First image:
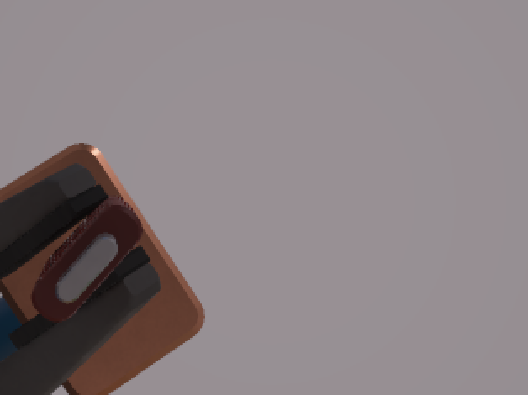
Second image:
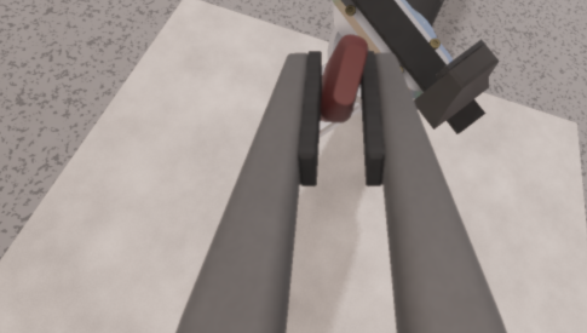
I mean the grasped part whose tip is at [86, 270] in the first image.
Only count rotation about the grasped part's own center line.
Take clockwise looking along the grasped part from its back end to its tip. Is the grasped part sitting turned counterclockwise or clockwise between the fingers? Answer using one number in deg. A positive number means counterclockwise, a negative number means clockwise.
-15
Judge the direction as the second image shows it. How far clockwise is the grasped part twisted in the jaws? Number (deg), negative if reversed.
15
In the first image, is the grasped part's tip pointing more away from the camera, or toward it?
toward
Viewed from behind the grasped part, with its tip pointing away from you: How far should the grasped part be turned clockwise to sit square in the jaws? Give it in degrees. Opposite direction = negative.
-15
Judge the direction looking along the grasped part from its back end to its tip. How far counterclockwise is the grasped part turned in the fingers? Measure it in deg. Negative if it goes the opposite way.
-15
